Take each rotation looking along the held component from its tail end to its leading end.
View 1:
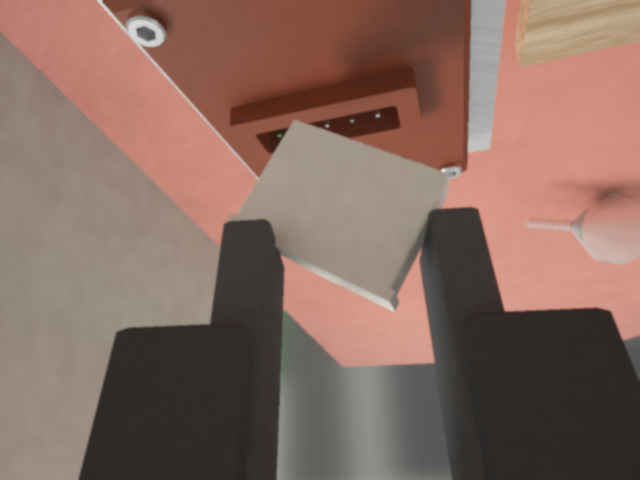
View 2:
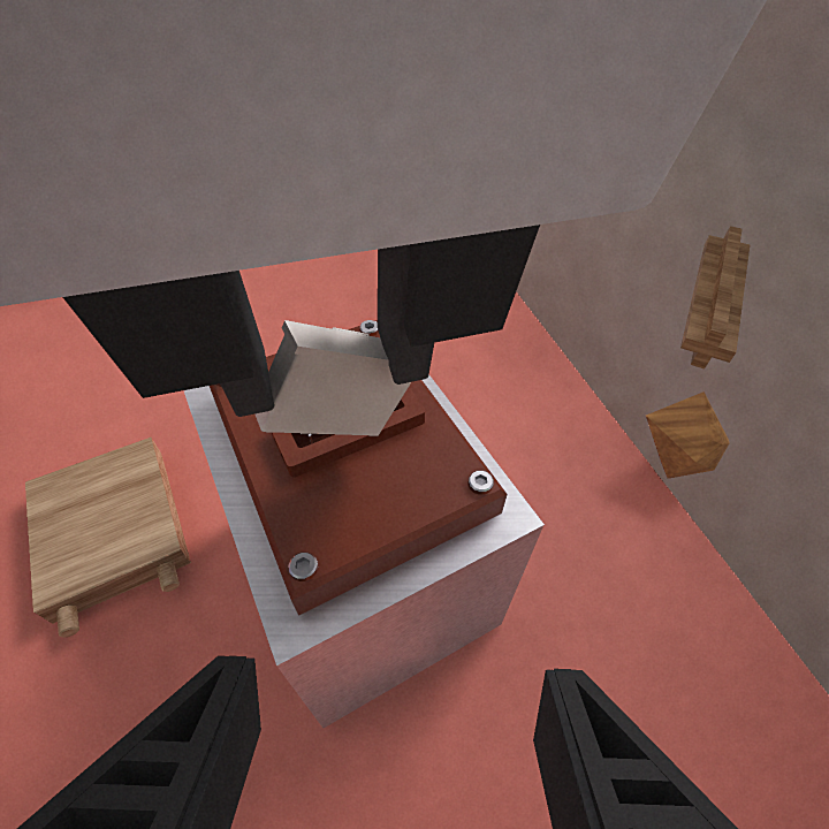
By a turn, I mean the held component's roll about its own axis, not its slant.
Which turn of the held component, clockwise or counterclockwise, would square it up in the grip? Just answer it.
Clockwise
